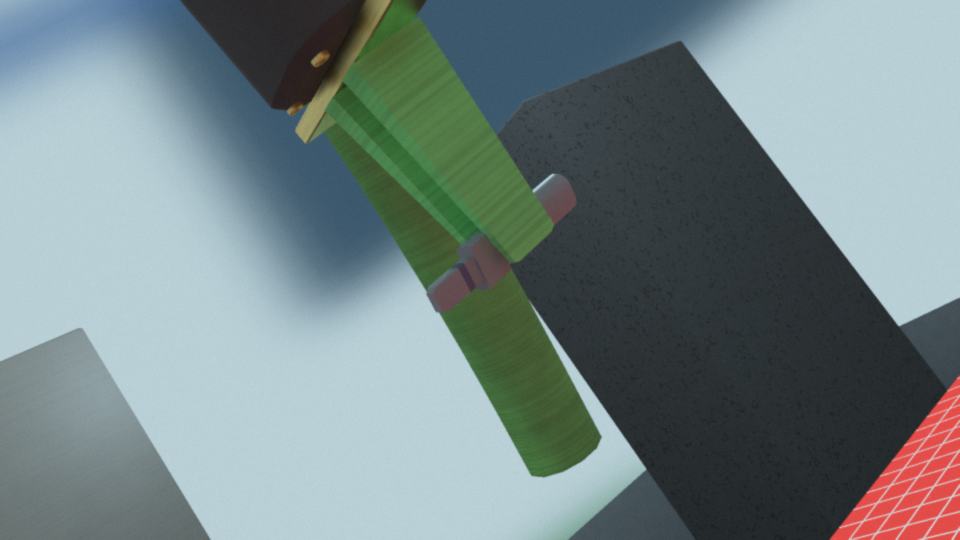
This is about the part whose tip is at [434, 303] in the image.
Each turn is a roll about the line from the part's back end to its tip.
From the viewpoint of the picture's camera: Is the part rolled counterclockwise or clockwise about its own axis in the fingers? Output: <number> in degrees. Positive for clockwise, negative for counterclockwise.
18
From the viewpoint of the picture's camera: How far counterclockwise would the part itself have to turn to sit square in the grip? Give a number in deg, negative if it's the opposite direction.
18
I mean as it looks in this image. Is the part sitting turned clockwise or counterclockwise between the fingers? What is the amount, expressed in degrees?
Clockwise, 18°
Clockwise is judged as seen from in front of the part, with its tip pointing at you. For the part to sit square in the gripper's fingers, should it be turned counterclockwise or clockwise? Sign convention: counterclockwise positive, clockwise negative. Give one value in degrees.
18
